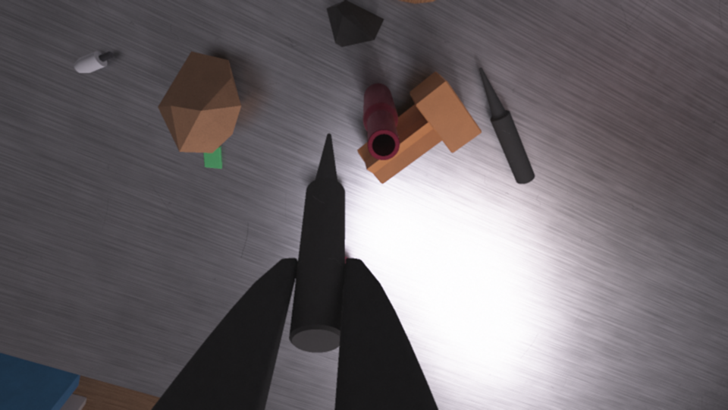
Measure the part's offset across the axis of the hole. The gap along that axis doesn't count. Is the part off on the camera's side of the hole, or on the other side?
the camera's side
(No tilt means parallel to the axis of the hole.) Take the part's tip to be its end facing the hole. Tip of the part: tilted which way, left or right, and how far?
3.5° to the left
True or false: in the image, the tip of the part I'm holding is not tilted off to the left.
False
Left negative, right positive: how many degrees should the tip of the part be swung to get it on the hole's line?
3.5°
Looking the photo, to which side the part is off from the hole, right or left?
Left
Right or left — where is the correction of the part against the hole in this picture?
Right
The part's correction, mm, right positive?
30.0 mm
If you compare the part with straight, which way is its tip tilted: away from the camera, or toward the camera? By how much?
Toward the camera, 16.9 degrees
